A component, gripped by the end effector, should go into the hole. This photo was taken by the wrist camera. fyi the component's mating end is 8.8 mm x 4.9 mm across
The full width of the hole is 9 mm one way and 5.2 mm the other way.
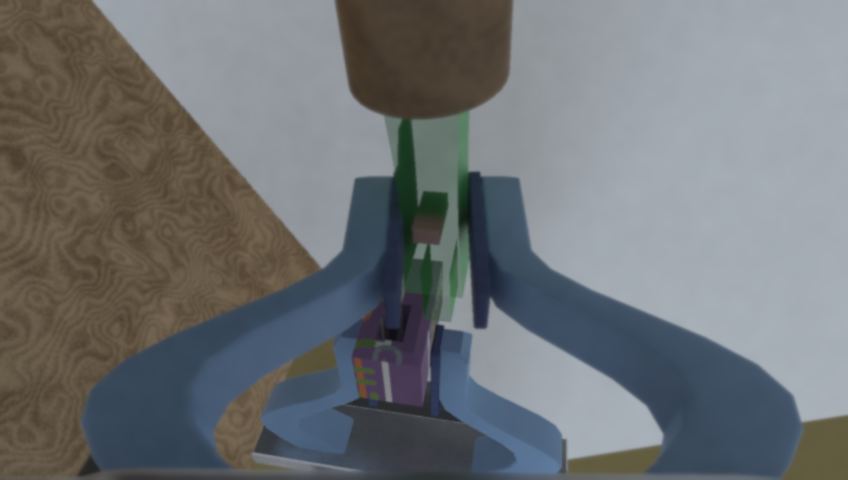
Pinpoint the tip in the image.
(441, 302)
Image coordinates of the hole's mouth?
(394, 321)
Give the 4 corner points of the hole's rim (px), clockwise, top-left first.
(386, 302), (411, 305), (402, 342), (375, 338)
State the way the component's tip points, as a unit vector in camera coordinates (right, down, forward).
[0.06, 0.73, 0.69]
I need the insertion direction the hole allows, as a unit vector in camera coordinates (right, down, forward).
[0.01, 0.72, 0.70]
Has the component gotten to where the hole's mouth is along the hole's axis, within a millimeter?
no
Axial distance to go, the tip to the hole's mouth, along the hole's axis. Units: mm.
5.9 mm
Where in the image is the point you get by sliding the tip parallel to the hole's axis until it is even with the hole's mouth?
(441, 322)
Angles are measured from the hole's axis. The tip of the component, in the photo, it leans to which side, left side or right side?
right
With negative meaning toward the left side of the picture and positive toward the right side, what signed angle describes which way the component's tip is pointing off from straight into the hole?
+2°
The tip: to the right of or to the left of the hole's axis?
right
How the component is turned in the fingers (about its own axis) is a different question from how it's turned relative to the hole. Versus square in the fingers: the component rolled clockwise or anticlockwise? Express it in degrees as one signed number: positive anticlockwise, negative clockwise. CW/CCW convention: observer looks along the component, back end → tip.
-10
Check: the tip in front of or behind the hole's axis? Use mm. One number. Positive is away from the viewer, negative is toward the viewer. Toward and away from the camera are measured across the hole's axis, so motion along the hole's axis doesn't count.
-0.7
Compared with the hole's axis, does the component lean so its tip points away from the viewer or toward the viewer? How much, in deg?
1 degree toward
